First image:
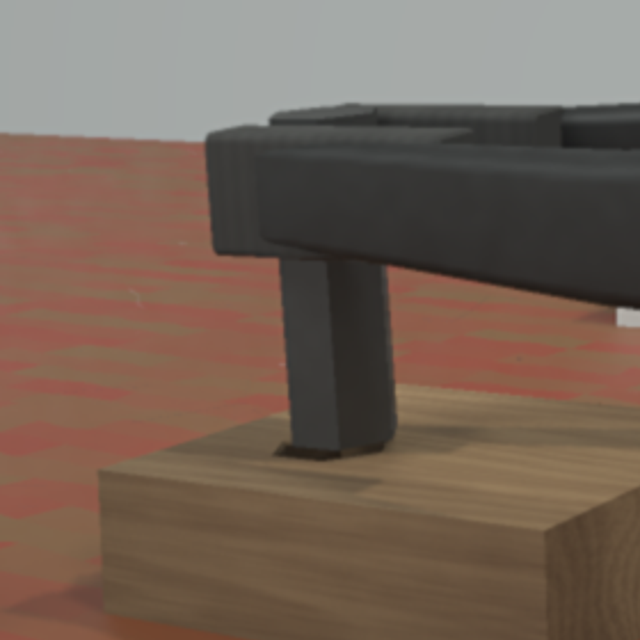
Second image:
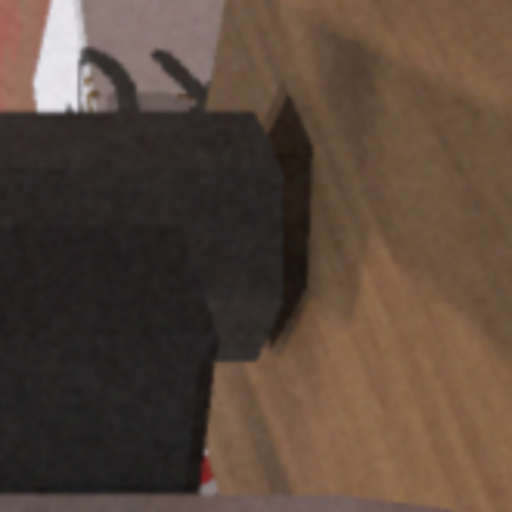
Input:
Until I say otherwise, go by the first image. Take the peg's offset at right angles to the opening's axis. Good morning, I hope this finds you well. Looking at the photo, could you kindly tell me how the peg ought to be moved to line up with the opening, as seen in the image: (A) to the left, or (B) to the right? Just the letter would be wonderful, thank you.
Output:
A
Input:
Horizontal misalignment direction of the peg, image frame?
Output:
right
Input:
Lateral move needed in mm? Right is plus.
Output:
-2.2 mm
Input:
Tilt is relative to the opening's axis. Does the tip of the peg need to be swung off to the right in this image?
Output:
No.
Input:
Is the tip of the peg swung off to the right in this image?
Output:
Yes.
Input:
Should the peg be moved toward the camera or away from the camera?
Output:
away from the camera
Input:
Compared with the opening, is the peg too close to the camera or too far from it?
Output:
Too close
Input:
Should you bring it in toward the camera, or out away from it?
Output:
Out away from it
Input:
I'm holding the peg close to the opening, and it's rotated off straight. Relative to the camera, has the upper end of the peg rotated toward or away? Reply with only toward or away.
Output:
toward
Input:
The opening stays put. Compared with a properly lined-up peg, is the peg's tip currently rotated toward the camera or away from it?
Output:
The tip is rotated 2° away from the camera.
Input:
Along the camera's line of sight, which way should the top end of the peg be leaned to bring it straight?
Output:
Away from the camera
